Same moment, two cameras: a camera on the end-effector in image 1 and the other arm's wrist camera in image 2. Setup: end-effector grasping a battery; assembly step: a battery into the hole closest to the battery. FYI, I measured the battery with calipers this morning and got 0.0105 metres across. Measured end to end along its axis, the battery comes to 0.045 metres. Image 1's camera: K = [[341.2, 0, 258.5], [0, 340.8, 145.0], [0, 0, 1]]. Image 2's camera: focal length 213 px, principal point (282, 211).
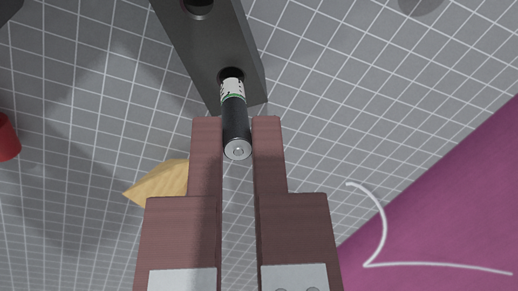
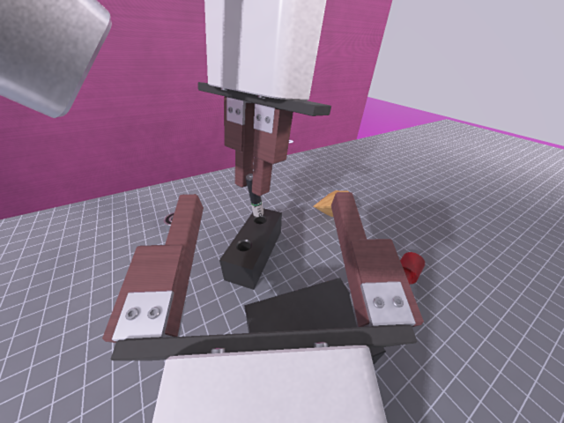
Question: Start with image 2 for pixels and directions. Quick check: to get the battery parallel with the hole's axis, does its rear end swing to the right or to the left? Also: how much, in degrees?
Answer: 7° right

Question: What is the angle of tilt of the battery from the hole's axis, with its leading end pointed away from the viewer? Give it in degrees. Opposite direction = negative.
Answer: +3

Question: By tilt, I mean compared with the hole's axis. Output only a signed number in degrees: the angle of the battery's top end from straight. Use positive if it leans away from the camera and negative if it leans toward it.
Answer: -3

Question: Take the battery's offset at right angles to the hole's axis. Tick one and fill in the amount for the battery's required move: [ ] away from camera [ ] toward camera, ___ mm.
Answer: Away from camera, 1.3 mm

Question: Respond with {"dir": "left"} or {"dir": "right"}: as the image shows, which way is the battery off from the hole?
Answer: {"dir": "left"}

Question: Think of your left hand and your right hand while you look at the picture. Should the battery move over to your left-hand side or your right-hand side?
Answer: It should move over to the right-hand side.

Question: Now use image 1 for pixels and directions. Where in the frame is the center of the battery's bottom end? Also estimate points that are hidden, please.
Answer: (232, 87)

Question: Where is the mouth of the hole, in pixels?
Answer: (231, 79)

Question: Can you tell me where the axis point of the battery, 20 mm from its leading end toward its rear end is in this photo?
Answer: (234, 112)

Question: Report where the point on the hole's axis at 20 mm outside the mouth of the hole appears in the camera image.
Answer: (231, 105)

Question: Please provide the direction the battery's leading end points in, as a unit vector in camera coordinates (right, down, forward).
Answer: [-0.11, -0.63, 0.77]

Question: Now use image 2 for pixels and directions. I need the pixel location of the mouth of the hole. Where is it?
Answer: (260, 219)

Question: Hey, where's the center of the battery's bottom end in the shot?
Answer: (258, 213)

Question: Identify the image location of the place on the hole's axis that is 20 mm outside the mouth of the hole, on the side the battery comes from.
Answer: (259, 204)

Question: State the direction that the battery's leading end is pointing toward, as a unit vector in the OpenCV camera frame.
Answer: [0.07, 0.74, 0.67]

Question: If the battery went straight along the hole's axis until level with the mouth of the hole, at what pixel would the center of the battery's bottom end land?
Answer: (258, 220)

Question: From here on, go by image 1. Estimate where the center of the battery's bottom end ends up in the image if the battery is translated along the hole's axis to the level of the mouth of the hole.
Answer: (232, 75)

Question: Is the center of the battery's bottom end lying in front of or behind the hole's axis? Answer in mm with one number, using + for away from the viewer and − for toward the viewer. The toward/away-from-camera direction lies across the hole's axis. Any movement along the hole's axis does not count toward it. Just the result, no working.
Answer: -1.8

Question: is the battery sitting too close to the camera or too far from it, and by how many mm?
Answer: too close to the camera, 1.8 mm
